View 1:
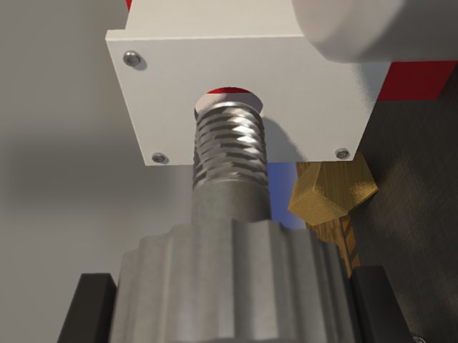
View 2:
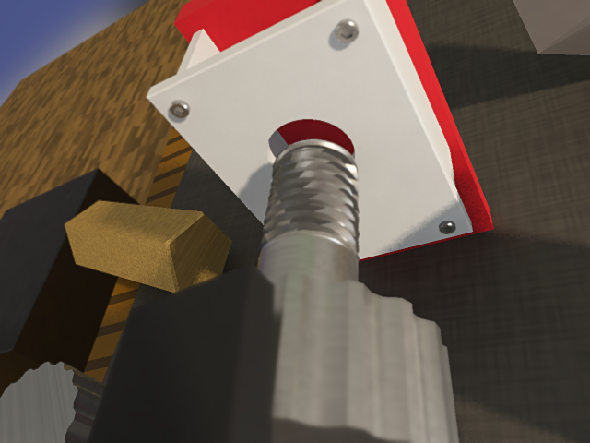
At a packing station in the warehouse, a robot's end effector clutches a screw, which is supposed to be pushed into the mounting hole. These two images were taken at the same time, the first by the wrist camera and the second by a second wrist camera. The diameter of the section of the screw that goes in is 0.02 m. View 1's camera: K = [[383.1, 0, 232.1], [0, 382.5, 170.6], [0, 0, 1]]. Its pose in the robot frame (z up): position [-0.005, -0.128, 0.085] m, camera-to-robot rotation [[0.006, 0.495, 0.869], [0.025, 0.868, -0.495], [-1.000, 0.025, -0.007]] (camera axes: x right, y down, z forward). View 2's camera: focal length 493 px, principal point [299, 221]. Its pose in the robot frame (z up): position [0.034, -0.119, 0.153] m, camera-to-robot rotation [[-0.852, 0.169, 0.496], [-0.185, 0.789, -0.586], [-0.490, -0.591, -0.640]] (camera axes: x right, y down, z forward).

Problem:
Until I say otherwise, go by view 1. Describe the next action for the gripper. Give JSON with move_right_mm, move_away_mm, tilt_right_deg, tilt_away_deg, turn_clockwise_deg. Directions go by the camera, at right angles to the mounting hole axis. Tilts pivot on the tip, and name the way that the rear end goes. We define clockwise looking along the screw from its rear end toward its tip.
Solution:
{"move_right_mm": 0.0, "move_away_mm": 1.9, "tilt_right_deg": 0, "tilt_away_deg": 1, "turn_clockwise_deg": 0}
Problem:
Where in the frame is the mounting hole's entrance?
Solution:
[229, 113]
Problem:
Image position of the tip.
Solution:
[229, 124]
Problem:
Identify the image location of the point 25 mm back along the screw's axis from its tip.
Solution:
[231, 196]
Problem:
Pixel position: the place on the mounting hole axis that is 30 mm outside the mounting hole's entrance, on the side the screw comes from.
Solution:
[231, 197]
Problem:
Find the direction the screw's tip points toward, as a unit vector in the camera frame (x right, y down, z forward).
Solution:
[-0.02, -0.80, 0.60]
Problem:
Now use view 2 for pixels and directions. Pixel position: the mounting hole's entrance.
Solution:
[310, 154]
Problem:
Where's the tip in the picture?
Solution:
[315, 170]
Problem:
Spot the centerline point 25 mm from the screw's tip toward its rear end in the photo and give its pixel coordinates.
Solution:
[308, 258]
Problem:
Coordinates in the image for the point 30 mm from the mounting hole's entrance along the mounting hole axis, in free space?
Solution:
[299, 256]
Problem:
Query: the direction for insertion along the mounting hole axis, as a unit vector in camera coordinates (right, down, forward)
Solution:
[0.09, -0.76, 0.64]
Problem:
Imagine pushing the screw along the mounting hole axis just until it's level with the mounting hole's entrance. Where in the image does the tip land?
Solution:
[317, 152]
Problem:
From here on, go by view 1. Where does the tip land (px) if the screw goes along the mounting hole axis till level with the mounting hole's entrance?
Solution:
[229, 109]
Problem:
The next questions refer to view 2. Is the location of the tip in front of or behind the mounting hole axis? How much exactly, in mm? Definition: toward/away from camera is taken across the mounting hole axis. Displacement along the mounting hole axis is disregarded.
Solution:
in front, 1.0 mm
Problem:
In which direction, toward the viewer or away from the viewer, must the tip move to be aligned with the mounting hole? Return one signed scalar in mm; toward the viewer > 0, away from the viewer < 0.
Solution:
-1.0
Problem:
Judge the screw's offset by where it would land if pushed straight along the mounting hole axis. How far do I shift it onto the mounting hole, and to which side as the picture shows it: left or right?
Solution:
1.6 mm to the left
